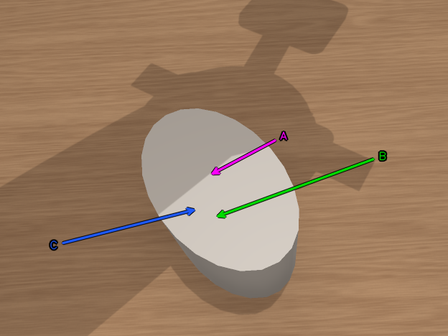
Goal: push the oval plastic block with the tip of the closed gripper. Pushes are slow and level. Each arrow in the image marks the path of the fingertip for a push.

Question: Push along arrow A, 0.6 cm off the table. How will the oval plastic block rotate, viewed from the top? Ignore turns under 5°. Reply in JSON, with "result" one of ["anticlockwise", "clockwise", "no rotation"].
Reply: {"result": "anticlockwise"}
